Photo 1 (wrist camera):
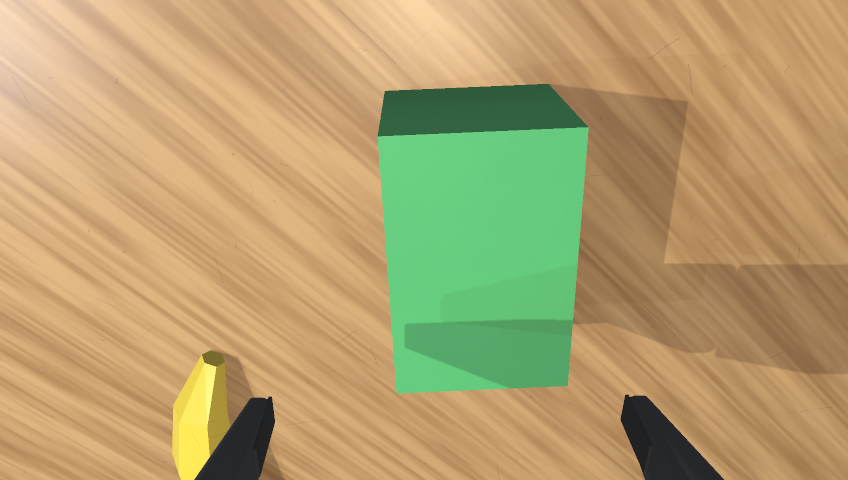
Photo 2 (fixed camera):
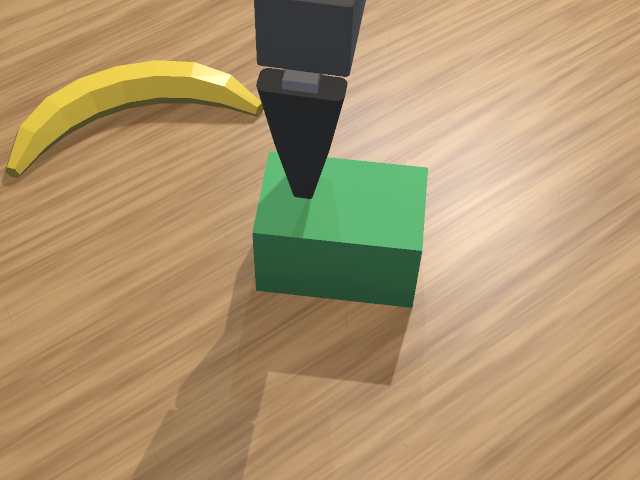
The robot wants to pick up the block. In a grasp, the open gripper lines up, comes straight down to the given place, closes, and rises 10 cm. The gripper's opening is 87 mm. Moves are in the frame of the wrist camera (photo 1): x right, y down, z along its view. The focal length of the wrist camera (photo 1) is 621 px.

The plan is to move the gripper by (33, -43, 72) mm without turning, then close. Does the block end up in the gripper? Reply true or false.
false

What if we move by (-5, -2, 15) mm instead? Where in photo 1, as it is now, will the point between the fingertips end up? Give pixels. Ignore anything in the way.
(427, 387)

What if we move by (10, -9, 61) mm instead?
(470, 335)

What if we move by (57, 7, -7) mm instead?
(690, 443)

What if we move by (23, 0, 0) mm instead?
(540, 408)
